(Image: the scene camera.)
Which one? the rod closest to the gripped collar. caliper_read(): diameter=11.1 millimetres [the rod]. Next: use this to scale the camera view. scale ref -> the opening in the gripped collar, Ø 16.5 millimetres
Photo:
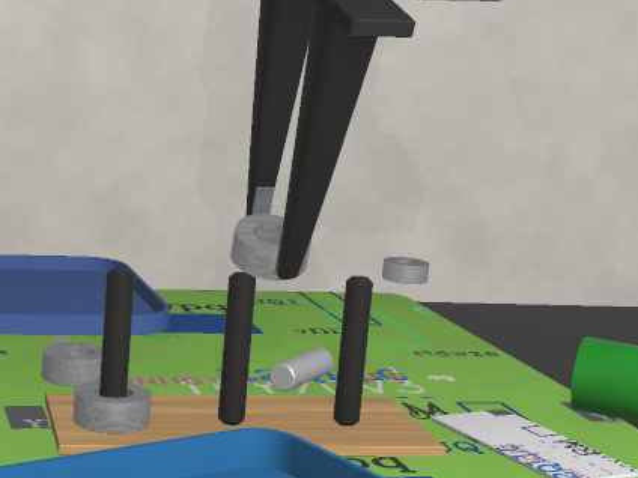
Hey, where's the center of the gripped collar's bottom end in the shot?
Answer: [268, 260]
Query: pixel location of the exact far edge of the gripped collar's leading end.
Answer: [270, 241]
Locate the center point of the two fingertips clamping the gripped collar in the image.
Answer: [270, 251]
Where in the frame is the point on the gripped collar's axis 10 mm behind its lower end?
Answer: [272, 238]
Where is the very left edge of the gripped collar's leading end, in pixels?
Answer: [230, 254]
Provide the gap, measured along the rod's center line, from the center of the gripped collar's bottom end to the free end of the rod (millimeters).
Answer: 6.5 mm
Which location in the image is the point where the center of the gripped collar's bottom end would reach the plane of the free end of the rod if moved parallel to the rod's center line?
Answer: [267, 275]
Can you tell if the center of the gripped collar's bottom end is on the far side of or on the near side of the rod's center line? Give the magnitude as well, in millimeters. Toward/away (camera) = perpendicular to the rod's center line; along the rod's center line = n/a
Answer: Unclear from this view: somewhere between 12.0 mm to the near side and 2.0 mm to the far side. I'd look again from closer, or from another side.
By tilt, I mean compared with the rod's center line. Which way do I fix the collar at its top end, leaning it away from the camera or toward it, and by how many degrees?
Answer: Away from the camera, 20°
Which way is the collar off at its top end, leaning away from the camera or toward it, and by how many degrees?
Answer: Toward the camera, 20°
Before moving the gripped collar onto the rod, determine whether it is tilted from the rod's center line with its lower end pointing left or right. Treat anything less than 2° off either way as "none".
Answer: left
